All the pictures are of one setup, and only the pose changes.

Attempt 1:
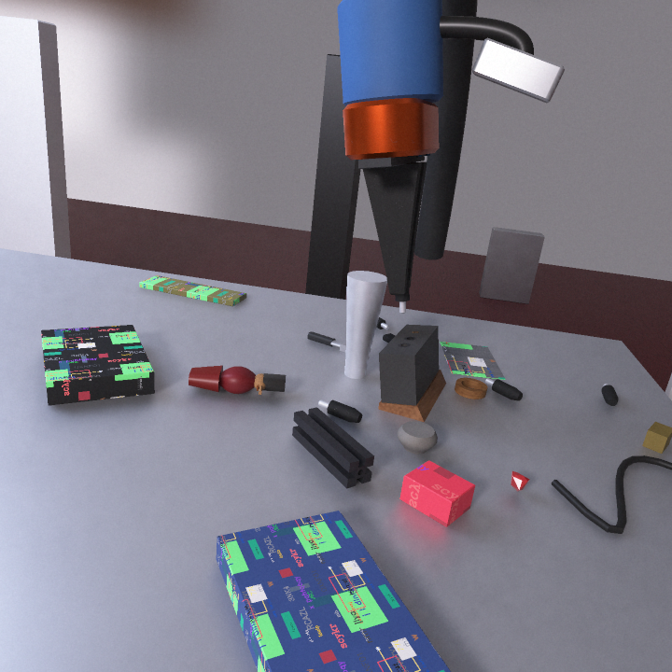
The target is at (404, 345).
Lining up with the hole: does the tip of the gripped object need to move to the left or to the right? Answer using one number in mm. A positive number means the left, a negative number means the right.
-0.1
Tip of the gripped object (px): (402, 312)
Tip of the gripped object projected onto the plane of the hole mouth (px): (404, 345)

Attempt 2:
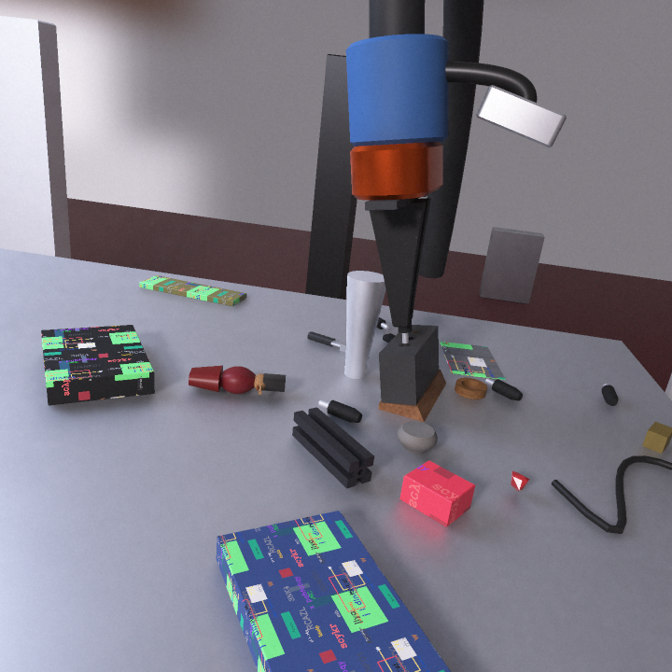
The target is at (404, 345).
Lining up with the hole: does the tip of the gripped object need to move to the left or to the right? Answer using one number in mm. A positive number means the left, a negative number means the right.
+1.3
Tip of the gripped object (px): (405, 343)
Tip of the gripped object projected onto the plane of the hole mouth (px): (405, 343)

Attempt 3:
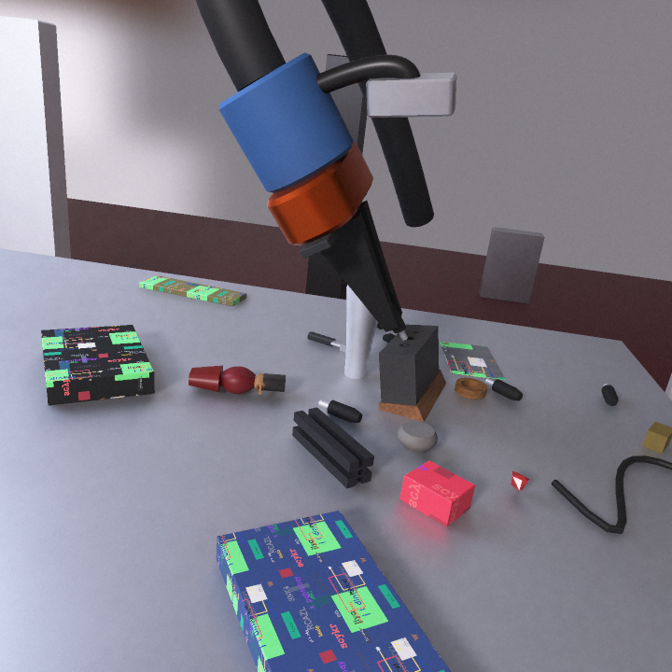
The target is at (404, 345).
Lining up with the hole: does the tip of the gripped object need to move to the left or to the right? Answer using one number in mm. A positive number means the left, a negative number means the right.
+1.2
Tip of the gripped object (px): (405, 339)
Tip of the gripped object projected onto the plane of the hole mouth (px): (405, 343)

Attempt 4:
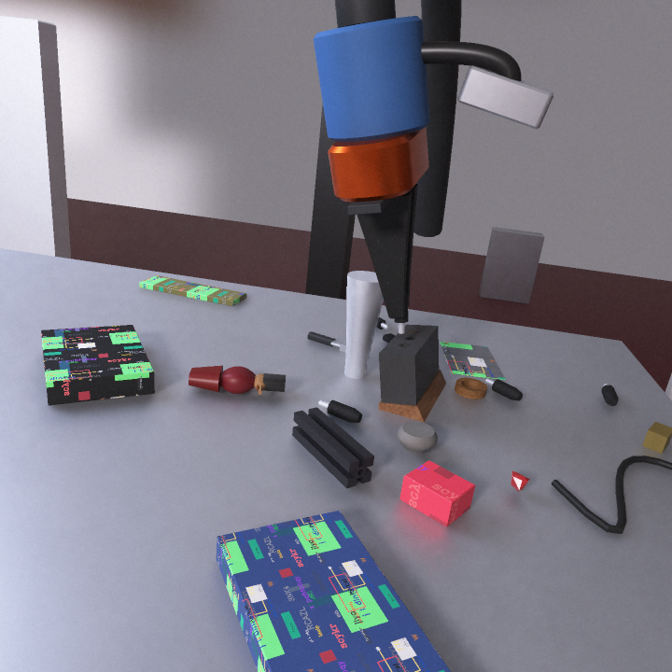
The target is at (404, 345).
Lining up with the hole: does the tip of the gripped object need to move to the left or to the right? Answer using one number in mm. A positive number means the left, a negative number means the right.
-1.7
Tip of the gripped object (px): (401, 333)
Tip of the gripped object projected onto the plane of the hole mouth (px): (402, 345)

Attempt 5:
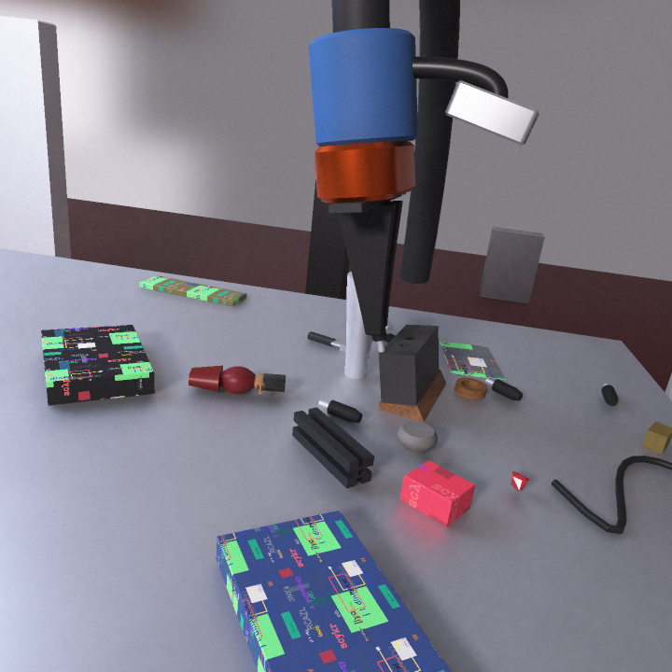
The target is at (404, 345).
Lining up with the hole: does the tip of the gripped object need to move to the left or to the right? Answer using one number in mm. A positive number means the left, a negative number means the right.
-18.4
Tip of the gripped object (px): (382, 351)
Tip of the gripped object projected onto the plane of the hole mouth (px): (382, 353)

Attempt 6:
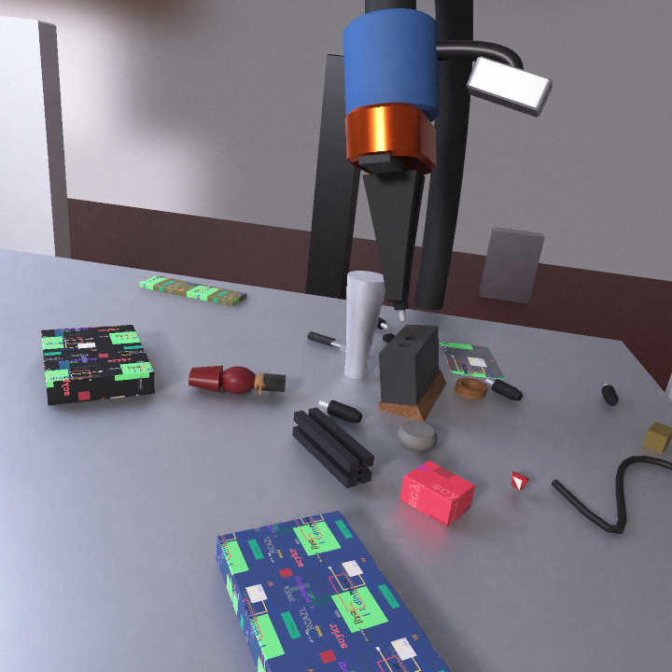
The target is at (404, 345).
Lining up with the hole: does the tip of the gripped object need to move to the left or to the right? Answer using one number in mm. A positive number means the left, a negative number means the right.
-0.2
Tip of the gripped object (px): (403, 320)
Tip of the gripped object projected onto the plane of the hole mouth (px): (404, 344)

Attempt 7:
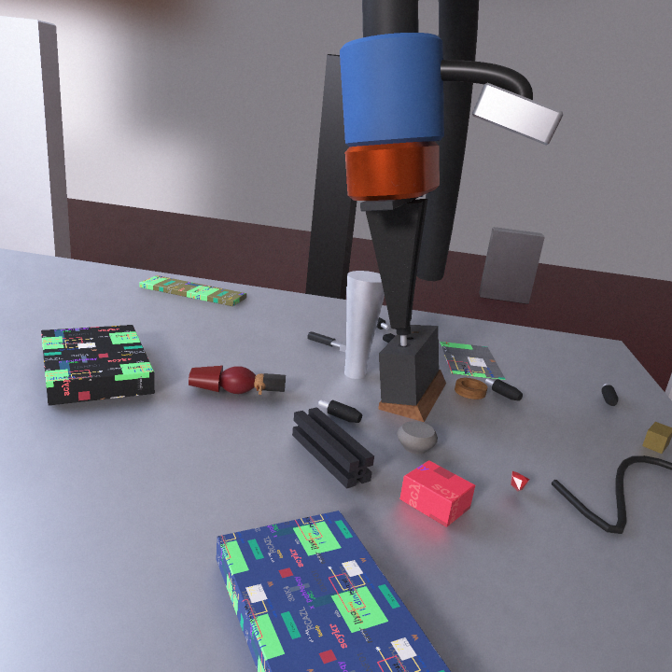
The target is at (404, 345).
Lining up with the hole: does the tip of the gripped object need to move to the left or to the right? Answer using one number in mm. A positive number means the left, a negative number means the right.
-0.2
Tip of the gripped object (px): (404, 345)
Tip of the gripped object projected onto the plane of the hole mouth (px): (404, 345)

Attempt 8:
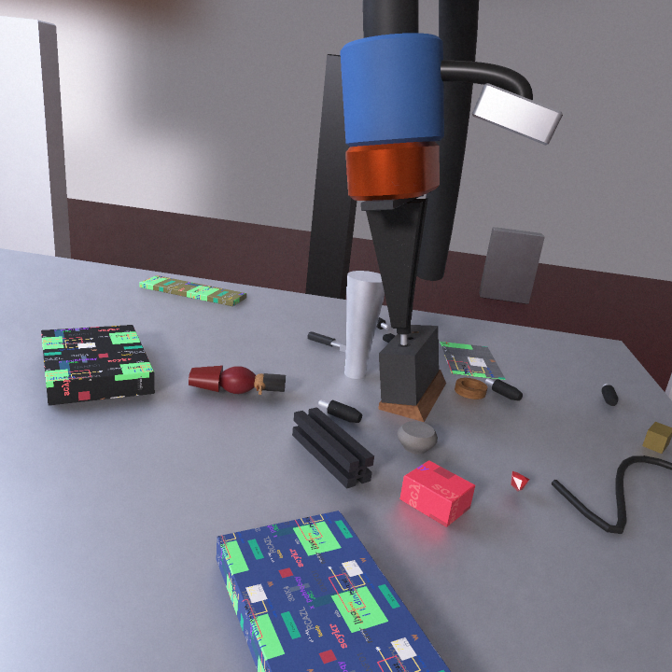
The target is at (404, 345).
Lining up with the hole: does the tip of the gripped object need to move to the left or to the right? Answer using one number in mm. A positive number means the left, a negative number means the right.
0.0
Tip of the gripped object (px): (404, 345)
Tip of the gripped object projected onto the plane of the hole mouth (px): (404, 345)
